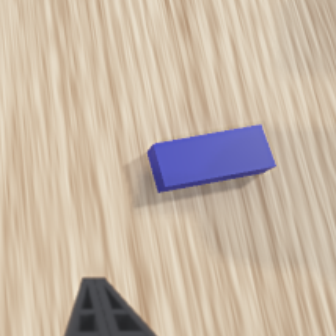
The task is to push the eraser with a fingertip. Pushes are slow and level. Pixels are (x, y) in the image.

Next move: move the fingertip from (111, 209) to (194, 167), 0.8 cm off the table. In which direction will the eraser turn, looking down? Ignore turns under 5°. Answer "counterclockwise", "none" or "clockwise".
none
